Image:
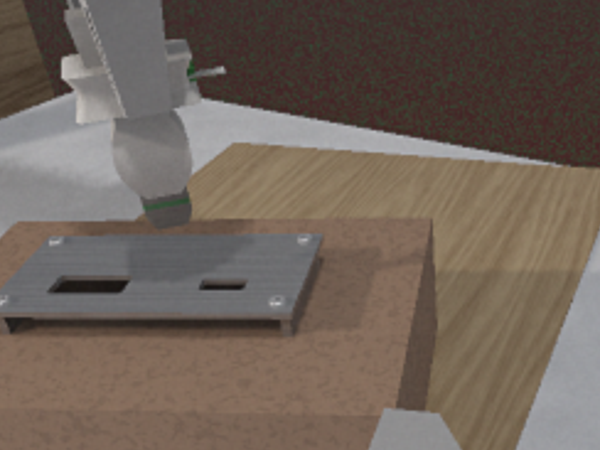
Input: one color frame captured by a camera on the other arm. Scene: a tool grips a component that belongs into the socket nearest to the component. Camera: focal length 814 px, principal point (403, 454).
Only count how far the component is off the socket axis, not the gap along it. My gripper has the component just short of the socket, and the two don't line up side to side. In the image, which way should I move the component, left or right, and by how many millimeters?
Right, 10.7 mm
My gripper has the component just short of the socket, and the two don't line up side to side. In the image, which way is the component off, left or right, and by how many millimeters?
Left, 10.7 mm
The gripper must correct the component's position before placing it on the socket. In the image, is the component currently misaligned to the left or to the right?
To the left
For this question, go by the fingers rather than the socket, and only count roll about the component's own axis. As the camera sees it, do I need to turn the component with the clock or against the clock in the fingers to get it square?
against
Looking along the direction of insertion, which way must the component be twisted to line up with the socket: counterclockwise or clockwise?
clockwise
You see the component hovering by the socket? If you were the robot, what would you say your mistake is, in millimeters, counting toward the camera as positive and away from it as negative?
-4.4 mm
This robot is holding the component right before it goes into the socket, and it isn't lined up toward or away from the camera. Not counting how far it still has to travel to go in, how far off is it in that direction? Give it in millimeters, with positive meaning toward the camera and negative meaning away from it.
-4.4 mm
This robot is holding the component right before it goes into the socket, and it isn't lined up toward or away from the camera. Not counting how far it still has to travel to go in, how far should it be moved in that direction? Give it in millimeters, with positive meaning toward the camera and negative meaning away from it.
+4.4 mm
